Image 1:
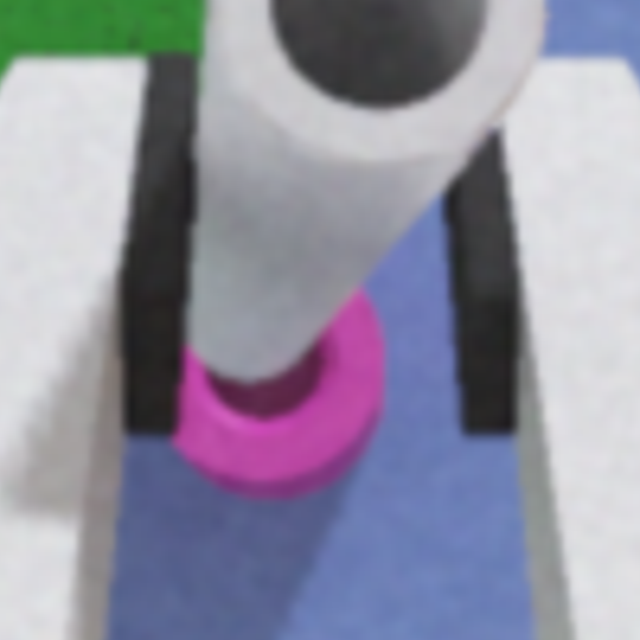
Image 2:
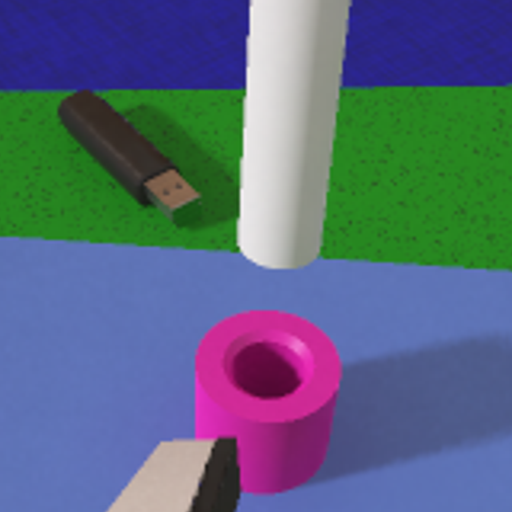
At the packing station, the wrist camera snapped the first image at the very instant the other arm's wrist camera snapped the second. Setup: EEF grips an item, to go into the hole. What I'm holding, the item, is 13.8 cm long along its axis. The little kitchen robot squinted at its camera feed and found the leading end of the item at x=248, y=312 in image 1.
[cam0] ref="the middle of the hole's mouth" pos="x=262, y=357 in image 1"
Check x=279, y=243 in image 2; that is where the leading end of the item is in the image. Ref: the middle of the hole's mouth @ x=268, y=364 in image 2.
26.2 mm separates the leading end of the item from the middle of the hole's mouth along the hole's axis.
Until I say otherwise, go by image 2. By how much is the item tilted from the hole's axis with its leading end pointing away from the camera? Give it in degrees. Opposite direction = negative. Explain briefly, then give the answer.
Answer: If it were straight, the item would be seen about 46° from end-on
It's seen about 53° from end-on
Its rear end leans 53 - 46 = 7° away from the camera, so its leading end points towards the camera
Final answer: -7

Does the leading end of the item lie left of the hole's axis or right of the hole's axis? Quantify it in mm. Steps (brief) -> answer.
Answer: Leading end at x=279, y=243, hole at x=268, y=364
Gap along the axis ≈ 26.2 mm
Pushed straight in, it lands at x=268, y=363
Its miss has a component of 0.6 px left
Scale that way ≈ 6.43 px/mm
Offset = 0.6 / 6.43 = 0.1 mm
Final answer: Left, 0.1 mm
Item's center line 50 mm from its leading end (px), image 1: x=272, y=255
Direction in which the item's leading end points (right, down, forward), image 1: [-0.06, 0.19, 0.98]
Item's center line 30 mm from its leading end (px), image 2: x=297, y=40
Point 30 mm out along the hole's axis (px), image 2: x=282, y=223
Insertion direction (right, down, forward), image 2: [-0.17, 0.59, 0.79]
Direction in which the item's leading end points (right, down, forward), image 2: [-0.16, 0.69, 0.71]
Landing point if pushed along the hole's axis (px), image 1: x=264, y=357

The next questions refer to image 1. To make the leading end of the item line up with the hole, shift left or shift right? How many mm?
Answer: Left, 0.1 mm
